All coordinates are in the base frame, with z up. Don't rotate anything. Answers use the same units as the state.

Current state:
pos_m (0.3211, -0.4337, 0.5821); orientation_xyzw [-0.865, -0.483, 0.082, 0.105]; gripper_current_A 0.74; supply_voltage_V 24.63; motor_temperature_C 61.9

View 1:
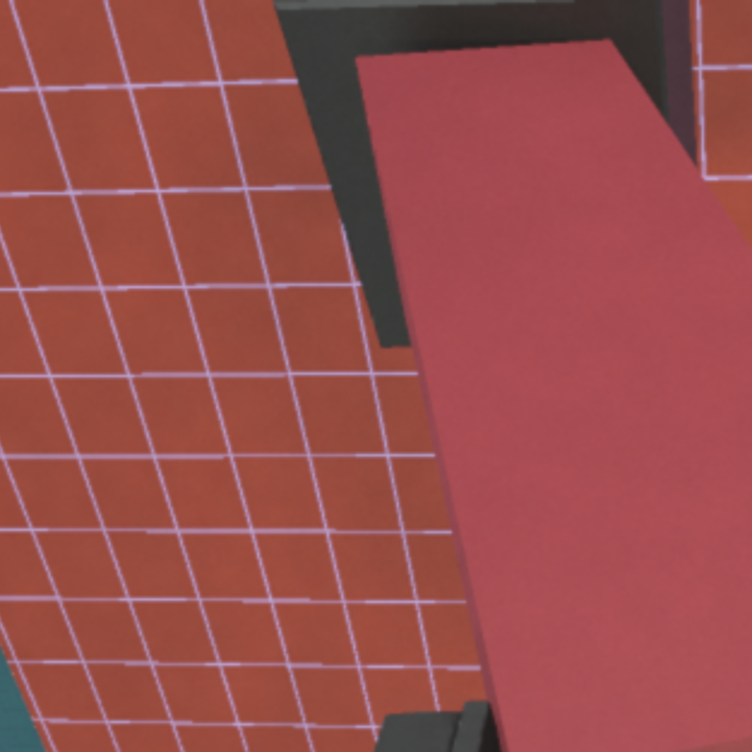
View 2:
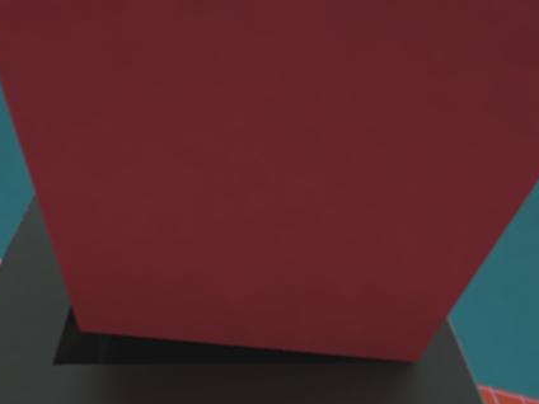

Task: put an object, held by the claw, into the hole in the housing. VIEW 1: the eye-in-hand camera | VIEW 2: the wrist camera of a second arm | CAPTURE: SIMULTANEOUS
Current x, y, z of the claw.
(0.3211, -0.4337, 0.5821)
